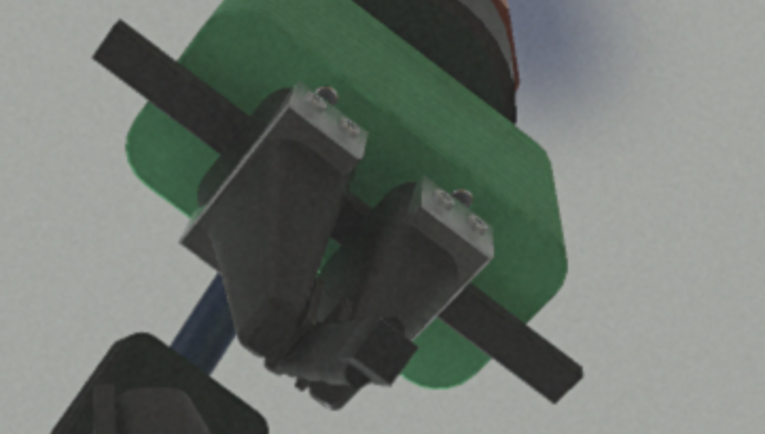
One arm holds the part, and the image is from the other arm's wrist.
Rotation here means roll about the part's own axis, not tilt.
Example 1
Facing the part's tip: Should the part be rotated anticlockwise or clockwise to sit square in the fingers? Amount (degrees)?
0.0°

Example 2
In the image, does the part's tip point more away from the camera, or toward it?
Toward
